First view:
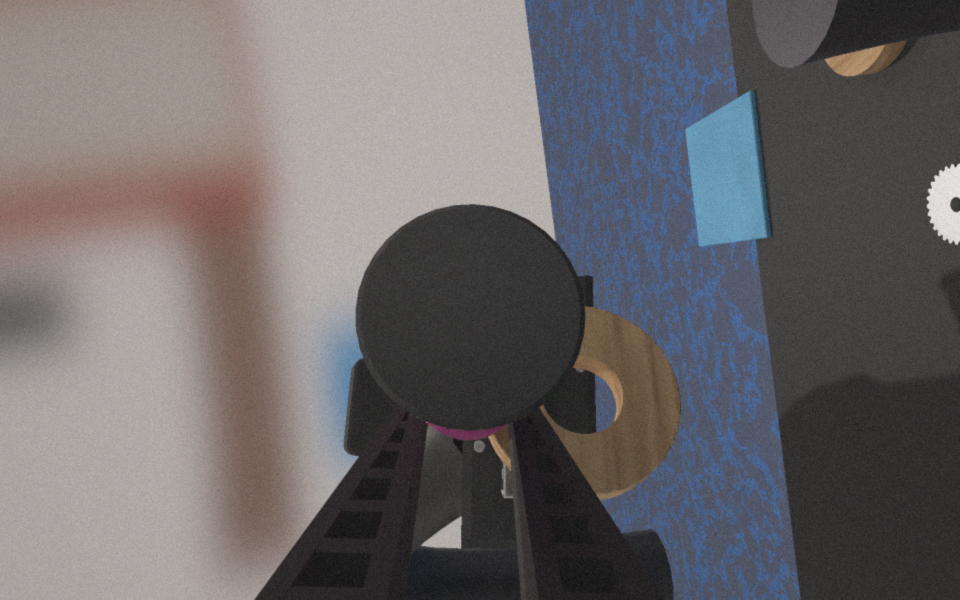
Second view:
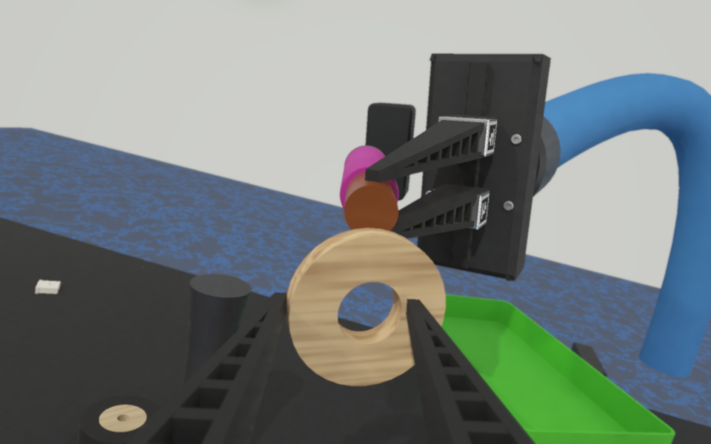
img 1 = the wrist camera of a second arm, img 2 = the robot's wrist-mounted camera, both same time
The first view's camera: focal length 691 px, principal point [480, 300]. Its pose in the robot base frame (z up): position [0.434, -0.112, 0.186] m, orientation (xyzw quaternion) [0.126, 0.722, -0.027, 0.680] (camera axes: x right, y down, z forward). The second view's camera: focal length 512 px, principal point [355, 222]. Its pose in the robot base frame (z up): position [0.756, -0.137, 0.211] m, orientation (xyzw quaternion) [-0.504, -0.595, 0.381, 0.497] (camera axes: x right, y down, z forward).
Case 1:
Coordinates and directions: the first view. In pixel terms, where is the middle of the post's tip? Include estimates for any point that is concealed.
[468, 394]
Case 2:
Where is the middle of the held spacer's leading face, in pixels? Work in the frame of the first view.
[582, 393]
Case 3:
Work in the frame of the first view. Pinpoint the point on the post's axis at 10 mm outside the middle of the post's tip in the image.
[468, 398]
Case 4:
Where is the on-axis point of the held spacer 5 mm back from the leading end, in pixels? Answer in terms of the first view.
[579, 400]
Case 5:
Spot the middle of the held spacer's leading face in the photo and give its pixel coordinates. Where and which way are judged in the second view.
[362, 302]
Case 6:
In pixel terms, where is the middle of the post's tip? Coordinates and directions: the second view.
[371, 211]
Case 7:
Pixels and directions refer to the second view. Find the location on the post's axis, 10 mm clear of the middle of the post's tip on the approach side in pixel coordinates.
[372, 219]
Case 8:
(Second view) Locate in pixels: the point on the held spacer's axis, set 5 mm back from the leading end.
[367, 308]
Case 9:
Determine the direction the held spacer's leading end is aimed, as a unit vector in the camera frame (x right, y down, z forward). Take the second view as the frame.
[-0.25, -0.25, 0.94]
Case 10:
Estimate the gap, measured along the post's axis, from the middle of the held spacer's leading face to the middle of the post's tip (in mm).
6.3 mm
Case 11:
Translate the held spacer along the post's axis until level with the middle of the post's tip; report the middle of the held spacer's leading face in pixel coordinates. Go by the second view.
[362, 294]
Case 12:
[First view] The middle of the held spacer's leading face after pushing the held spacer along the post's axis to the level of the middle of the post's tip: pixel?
[586, 391]
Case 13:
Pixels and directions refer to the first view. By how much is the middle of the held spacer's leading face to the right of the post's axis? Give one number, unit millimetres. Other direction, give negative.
28.0
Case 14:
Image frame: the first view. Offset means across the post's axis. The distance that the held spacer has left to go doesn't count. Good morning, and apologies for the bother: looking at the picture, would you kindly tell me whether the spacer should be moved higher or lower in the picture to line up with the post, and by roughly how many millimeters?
Lower, by 0.8 mm
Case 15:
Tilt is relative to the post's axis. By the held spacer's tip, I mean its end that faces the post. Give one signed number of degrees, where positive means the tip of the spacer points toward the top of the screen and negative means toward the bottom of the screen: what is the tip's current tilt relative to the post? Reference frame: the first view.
14.7
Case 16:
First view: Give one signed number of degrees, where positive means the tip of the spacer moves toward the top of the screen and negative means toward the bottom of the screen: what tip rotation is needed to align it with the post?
-14.7
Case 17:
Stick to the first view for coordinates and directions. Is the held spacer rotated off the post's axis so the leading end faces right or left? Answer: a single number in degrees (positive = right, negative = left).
0.2
